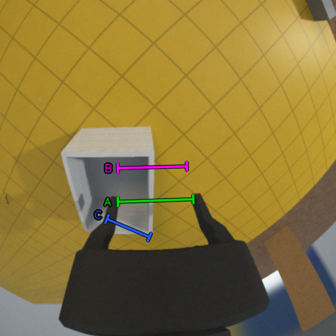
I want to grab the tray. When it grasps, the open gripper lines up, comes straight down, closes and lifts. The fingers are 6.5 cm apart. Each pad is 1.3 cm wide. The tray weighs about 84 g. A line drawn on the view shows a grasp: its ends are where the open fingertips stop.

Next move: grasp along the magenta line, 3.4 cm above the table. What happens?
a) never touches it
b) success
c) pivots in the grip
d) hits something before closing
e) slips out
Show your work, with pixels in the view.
Open fingertips: (117, 168) and (186, 166)
Way in: clear.
The fingers overlap it by 2.2 cm from their tips.
Width at the pads: 0.3 cm
Once gripped, the pads press on it head-on.
Weight: about 84 g
Center of mass: (116, 179), 4.1 cm horizontally from the middle of where it's gripped
The pads can hold that.
Answer: b
